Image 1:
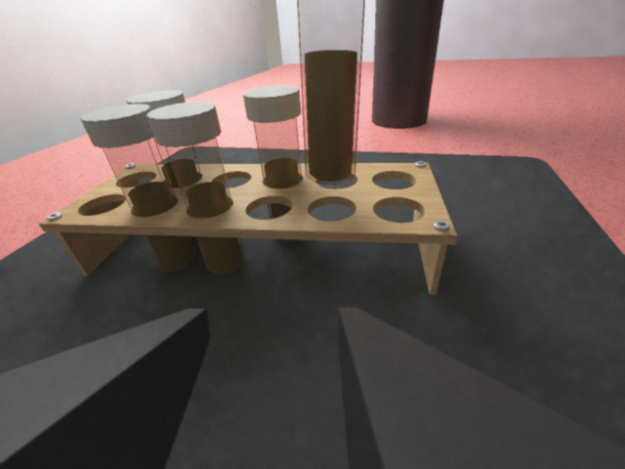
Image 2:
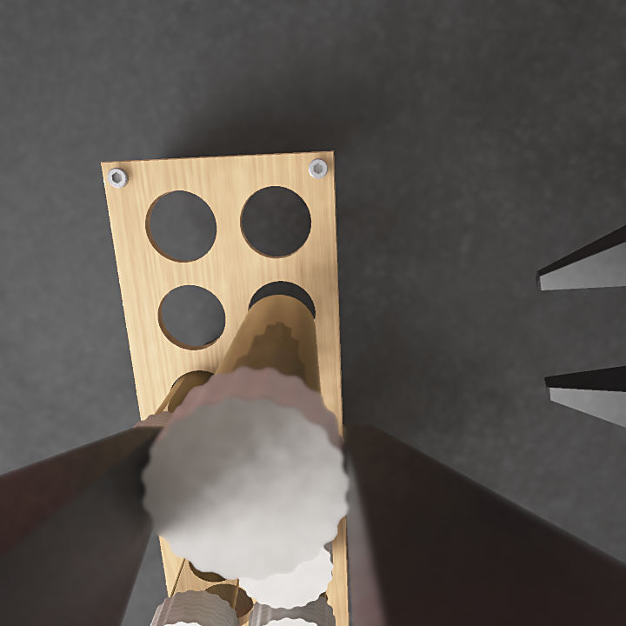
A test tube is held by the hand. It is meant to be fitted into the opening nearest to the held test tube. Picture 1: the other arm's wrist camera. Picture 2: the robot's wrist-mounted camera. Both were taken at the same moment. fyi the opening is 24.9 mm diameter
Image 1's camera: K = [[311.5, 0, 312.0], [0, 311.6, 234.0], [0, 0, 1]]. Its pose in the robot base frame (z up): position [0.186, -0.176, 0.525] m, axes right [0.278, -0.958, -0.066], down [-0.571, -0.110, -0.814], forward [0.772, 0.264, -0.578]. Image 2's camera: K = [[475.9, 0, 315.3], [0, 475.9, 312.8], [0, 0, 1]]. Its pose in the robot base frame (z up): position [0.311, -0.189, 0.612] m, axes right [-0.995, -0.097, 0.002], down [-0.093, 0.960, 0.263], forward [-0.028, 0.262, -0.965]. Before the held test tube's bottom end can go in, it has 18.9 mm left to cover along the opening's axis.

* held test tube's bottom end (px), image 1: (330, 174)
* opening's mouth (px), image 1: (331, 208)
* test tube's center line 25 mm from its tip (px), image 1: (330, 120)
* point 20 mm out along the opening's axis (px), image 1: (330, 171)
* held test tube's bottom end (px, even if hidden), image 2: (279, 329)
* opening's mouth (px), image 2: (281, 314)
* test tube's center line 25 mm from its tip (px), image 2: (274, 353)
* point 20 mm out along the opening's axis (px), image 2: (277, 330)
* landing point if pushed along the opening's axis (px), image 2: (283, 314)
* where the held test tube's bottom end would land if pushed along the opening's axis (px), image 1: (331, 208)
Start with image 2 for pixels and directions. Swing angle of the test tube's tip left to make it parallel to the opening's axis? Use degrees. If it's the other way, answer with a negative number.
-1
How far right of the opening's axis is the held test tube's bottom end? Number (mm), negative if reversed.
+0.6
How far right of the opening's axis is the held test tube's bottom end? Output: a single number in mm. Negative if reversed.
+0.6
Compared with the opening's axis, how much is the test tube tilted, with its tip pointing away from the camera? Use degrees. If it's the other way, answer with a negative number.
+2
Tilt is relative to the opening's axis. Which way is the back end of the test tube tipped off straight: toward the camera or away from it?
The back end is tipped toward the camera.
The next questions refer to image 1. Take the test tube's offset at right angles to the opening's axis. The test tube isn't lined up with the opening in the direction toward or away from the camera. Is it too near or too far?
Too near
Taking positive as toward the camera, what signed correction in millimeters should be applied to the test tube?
-0.6 mm
